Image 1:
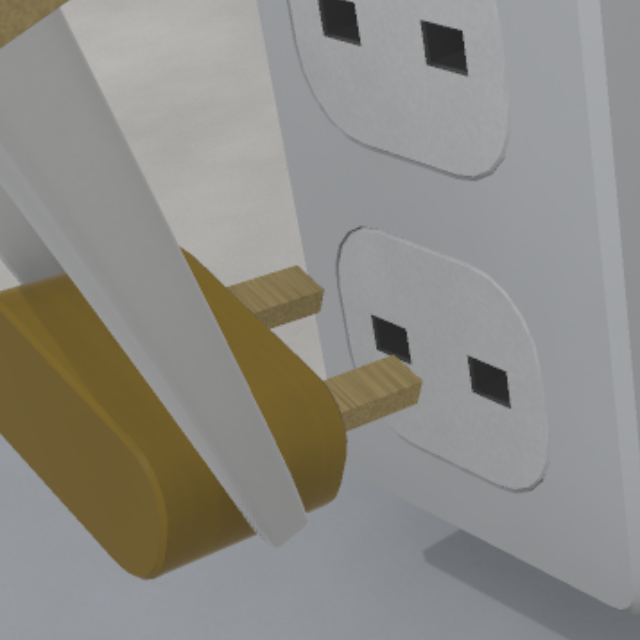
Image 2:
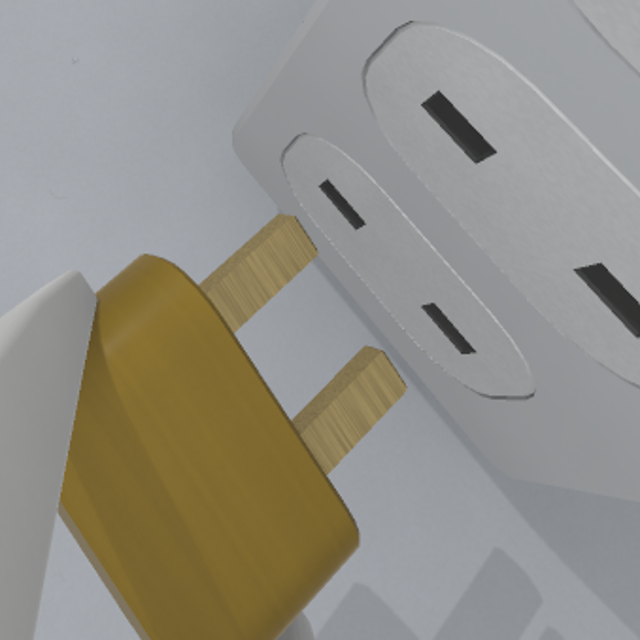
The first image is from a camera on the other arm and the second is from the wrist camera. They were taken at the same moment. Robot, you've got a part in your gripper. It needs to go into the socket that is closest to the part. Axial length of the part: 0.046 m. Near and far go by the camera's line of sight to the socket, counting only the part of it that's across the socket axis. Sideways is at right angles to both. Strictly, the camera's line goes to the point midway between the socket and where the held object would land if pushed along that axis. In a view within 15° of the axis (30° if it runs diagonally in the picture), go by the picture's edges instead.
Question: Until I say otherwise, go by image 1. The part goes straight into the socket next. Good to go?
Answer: Not yet. Tilt the part's rear end 5° down in the image and 4° away from the camera, pivoting on its tip. Turn it 20° counterclockwise, as seen from its rear end. Move the part 8 mm down in the image and 3 mm away from the camera. Then push it straight in.

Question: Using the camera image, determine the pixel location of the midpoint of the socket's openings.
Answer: [438, 360]

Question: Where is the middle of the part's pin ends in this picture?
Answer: [359, 331]

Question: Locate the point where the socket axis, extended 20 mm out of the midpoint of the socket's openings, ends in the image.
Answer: [328, 415]

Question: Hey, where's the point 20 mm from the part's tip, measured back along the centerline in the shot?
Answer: [238, 374]

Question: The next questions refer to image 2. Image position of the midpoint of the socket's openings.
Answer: [393, 265]

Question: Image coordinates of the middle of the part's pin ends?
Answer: [344, 298]

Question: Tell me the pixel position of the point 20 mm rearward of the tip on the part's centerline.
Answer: [241, 398]

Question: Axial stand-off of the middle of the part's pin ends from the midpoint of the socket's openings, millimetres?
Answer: 11 mm

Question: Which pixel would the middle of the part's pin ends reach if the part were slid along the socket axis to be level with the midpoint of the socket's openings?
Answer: [401, 245]

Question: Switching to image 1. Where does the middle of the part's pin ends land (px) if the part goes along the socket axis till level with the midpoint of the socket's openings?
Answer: [421, 302]

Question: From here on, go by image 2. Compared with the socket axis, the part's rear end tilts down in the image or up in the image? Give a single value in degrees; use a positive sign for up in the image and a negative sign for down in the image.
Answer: -1

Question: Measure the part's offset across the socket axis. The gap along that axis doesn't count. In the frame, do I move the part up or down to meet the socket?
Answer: down

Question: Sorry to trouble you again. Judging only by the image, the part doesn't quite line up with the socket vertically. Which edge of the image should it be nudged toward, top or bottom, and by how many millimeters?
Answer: Bottom, 1 mm
